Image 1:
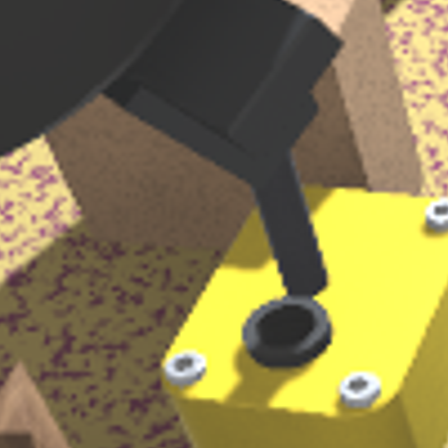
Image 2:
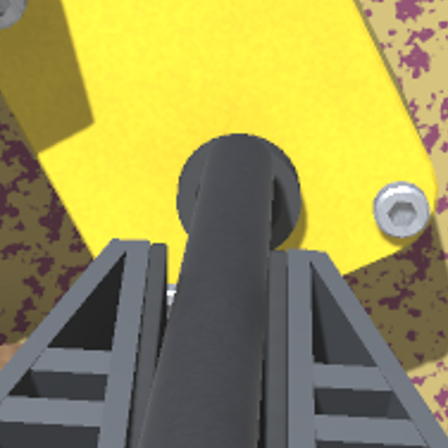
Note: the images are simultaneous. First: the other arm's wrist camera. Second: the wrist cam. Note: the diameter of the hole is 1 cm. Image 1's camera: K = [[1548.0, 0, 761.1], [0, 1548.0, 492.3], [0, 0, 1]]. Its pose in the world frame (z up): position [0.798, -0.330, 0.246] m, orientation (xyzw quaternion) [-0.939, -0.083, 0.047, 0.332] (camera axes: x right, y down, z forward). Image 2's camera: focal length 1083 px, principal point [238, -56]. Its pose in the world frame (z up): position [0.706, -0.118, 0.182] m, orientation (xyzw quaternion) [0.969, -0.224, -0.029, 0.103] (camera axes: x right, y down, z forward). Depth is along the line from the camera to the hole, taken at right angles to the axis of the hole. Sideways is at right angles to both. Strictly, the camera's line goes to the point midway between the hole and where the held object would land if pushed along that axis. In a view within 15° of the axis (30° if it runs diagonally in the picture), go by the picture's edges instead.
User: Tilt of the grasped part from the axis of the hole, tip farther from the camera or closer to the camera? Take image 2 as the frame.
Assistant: Farther
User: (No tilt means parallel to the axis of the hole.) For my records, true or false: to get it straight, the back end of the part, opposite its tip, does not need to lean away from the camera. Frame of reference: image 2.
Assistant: False
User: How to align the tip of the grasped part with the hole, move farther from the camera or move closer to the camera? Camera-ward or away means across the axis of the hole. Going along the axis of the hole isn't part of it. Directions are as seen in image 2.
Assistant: Farther
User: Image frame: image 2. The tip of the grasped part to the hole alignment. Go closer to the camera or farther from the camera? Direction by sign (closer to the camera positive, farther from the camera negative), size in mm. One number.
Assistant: -6.3
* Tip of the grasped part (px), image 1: [307, 284]
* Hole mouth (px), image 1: [285, 325]
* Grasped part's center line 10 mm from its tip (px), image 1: [291, 235]
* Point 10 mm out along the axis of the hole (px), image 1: [268, 280]
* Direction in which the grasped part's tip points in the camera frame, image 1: [0.03, 0.69, 0.73]
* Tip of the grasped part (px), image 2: [239, 167]
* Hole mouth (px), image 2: [238, 202]
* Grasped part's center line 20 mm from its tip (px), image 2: [227, 247]
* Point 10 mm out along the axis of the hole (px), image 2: [237, 245]
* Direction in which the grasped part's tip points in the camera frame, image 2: [0.05, -0.16, 0.99]
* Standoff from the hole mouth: 4.5 mm
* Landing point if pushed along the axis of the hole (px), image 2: [239, 151]
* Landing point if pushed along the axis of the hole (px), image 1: [314, 304]
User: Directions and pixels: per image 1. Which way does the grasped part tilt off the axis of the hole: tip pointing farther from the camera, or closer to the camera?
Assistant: Closer
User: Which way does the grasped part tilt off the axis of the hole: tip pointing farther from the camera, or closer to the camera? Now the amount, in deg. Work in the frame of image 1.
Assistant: 4° closer
